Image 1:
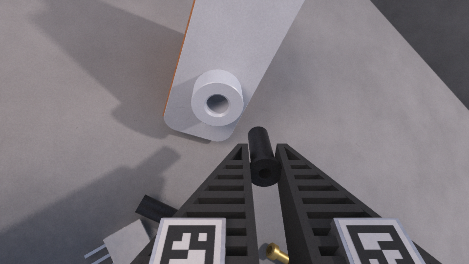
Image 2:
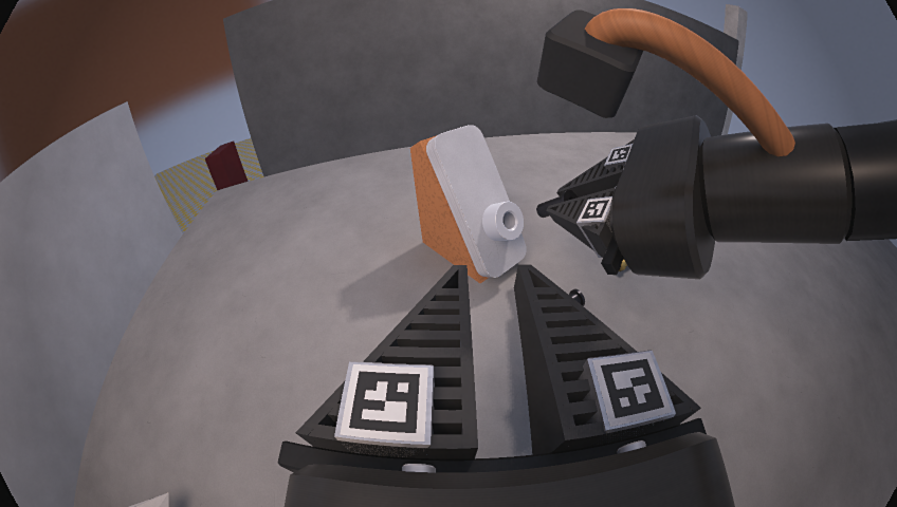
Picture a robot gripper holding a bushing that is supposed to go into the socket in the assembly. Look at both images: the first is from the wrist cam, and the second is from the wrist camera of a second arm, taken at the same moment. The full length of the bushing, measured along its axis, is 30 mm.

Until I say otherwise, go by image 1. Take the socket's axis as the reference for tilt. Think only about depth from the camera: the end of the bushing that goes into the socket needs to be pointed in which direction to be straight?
Toward the camera
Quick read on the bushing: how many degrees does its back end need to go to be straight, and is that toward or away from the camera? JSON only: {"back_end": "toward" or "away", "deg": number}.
{"back_end": "away", "deg": 11}
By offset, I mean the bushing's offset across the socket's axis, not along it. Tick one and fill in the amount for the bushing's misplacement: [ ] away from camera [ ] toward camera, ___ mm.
Away from camera, 14 mm
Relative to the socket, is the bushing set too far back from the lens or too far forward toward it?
Too far back from the lens, 14 mm.
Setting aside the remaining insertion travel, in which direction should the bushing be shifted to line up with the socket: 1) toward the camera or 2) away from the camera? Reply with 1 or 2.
1
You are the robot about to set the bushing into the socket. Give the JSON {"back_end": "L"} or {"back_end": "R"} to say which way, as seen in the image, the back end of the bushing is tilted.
{"back_end": "L"}
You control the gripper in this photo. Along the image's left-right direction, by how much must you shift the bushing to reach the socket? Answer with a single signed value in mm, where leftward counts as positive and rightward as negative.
+19 mm
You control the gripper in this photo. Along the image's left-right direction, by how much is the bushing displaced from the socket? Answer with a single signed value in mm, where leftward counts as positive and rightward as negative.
-19 mm
